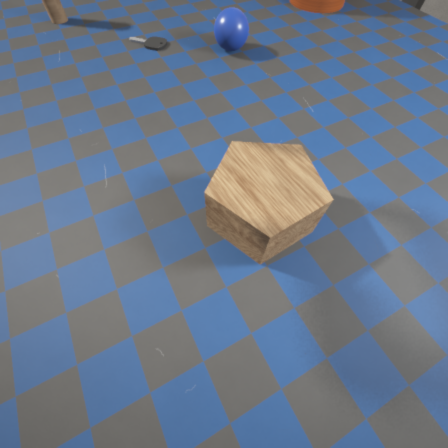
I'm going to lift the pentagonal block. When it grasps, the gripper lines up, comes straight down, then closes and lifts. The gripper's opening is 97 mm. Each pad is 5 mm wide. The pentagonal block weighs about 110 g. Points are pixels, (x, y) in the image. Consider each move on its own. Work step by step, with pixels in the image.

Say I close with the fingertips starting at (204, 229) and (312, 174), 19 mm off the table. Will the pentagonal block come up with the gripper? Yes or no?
Way in: clear.
The fingers overlap it by 23 mm from their tips.
Width at the pads: 73 mm
Once gripped, the pads press on it about 20° from head-on.
Weight: about 110 g
Center of mass: (263, 198), 0 mm horizontally from the middle of where it's gripped
The pads can hold that.
Answer: Yes

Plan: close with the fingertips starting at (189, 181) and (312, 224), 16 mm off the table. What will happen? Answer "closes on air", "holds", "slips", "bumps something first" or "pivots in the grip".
Way in: a finger hits the pentagonal block at (326, 201).
Answer: bumps something first

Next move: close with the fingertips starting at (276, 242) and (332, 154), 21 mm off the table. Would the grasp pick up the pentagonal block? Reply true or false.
Way in: a finger hits the pentagonal block at (279, 225).
Answer: false

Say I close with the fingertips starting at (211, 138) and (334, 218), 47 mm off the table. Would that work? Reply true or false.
Way in: clear.
Between the pads: nothing. They close 5 mm short of it.
Answer: false

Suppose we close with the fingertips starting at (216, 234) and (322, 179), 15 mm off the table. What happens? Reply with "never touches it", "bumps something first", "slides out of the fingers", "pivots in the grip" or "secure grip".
Way in: clear.
The fingers overlap it by 27 mm from their tips.
Width at the pads: 69 mm
Once gripped, the pads press on it about 20° from head-on.
Weight: about 110 g
Center of mass: (263, 198), 6 mm horizontally from the middle of where it's gripped
The pads can hold that.
Answer: secure grip
